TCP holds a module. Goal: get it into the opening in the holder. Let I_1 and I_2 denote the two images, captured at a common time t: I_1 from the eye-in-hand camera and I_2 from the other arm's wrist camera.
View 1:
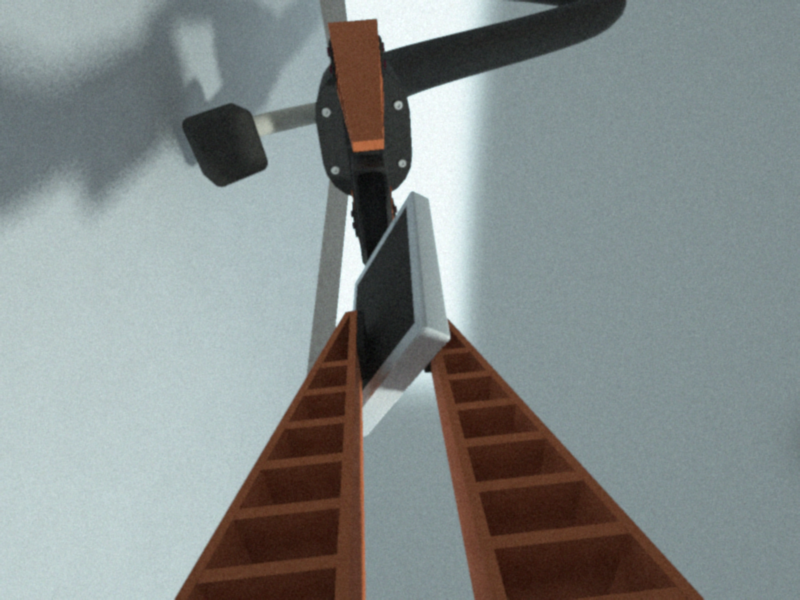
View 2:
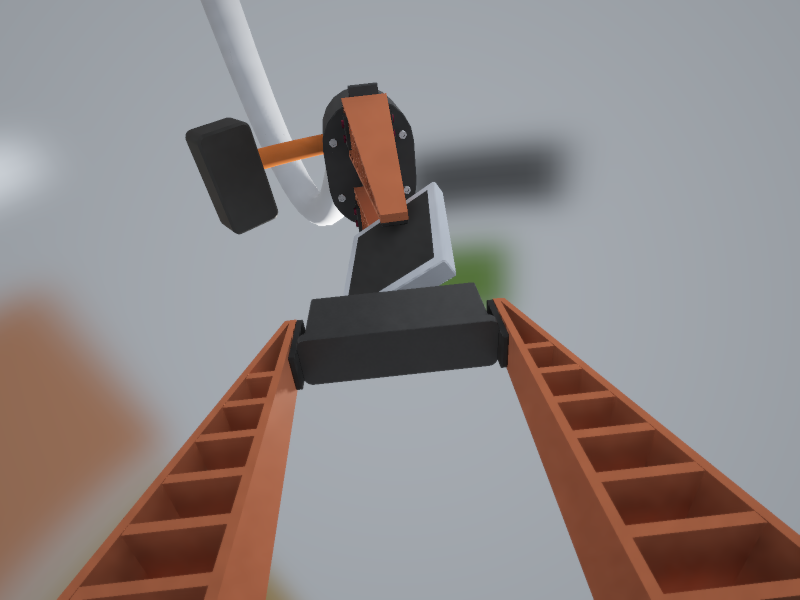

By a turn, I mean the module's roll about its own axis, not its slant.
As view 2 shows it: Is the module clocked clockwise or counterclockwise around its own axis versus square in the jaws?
counterclockwise
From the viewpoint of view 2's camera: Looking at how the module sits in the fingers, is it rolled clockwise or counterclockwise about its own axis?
counterclockwise
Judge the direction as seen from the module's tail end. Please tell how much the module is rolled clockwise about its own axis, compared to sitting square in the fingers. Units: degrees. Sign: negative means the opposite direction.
32
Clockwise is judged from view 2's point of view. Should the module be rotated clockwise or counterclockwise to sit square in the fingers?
clockwise
